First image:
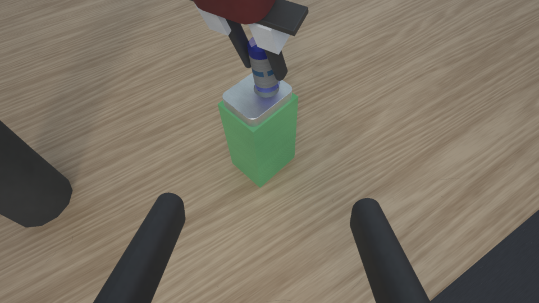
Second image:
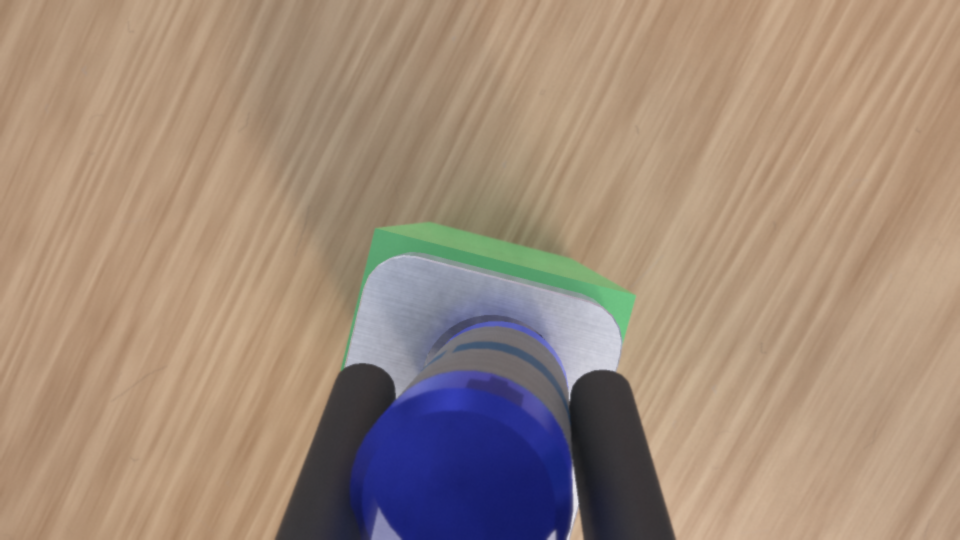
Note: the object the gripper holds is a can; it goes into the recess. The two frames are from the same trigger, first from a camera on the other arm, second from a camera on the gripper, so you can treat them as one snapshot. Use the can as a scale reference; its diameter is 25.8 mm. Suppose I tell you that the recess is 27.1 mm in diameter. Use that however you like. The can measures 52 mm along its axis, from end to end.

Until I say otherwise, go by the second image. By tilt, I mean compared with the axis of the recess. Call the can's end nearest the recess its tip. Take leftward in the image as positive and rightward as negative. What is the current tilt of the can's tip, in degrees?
-5°

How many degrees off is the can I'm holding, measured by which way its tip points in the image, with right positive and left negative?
5°

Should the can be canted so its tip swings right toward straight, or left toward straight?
Left

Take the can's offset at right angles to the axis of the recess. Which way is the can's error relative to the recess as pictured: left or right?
Right
